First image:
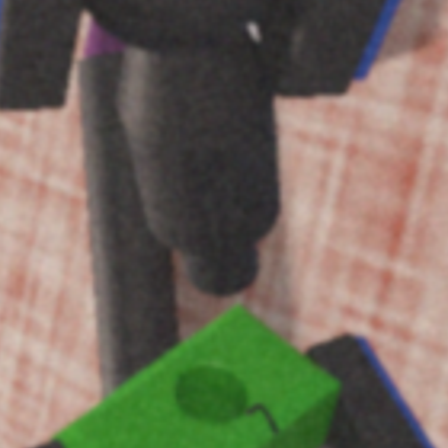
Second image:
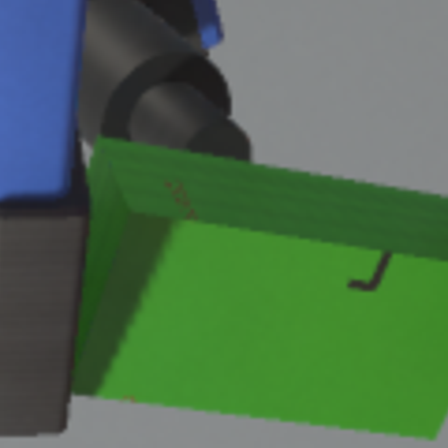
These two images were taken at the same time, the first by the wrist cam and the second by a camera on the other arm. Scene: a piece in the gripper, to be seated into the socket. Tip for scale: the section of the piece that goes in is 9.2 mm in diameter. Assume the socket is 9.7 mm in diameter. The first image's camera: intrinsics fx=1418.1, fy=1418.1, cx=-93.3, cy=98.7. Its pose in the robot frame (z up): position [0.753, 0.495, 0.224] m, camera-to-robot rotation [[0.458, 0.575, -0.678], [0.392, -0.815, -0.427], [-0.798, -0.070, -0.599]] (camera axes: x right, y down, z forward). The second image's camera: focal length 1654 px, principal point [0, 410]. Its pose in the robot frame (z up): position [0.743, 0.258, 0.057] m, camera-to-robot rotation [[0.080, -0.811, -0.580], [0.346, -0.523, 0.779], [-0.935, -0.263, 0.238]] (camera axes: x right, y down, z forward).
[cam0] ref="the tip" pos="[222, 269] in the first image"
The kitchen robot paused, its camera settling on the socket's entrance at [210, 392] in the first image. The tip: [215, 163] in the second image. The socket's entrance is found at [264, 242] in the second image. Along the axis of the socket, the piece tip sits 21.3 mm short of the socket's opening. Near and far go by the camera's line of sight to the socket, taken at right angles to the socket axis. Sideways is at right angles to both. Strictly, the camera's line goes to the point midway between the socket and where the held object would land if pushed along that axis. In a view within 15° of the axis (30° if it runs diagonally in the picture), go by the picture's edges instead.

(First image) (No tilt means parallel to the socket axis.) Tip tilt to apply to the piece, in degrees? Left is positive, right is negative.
+11°
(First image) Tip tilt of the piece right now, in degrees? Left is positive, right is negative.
-11°
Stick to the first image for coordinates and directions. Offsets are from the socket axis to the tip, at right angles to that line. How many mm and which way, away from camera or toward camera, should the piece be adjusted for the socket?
2.8 mm toward the camera.
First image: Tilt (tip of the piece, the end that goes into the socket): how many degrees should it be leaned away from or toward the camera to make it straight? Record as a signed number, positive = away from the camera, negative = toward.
-5°
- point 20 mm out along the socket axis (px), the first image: [226, 294]
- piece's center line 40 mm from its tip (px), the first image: [187, 33]
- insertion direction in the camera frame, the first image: [0.05, 0.75, 0.66]
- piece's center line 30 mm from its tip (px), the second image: [105, 65]
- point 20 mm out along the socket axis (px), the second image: [210, 146]
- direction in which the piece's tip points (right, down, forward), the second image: [0.34, 0.51, -0.79]
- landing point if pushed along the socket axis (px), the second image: [271, 266]
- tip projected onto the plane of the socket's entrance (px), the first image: [206, 374]
